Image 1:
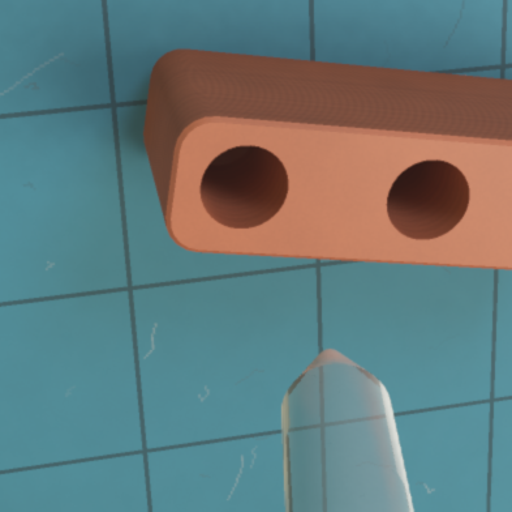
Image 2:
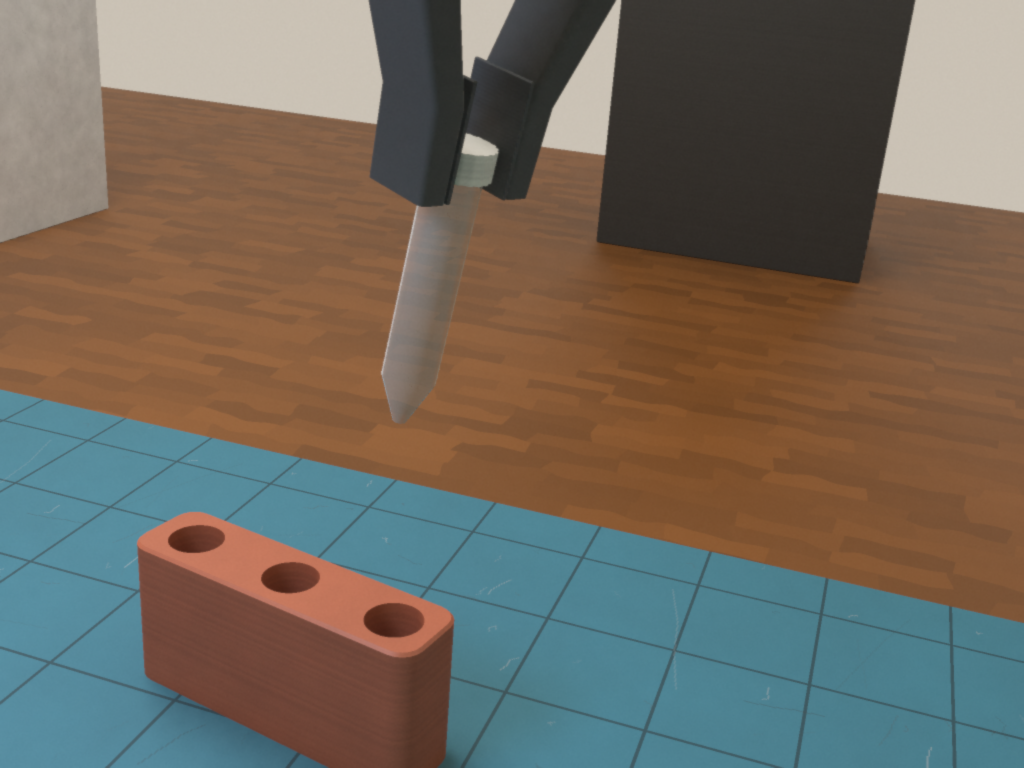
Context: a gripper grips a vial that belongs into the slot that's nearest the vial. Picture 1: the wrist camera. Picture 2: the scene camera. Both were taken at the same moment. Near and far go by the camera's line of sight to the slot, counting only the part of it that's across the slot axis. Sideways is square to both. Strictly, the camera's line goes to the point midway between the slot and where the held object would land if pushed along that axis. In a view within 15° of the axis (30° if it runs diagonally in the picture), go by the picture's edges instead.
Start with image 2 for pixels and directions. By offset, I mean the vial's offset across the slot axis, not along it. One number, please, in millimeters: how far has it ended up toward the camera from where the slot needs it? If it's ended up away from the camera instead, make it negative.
-2.1 mm
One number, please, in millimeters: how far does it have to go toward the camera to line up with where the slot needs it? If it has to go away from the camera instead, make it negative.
+2.1 mm
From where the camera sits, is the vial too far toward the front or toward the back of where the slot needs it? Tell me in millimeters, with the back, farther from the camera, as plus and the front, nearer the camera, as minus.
+2.1 mm
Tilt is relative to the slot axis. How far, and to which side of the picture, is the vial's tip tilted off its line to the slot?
9° to the left
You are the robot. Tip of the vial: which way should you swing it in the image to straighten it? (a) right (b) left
a
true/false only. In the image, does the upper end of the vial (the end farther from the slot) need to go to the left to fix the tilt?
true
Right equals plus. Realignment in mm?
0.9 mm
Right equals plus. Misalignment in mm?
-0.9 mm
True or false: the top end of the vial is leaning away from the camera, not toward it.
False
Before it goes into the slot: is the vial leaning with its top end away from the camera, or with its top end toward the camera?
toward
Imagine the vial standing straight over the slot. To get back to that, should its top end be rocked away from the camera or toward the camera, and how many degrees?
Away from the camera, 5 degrees.
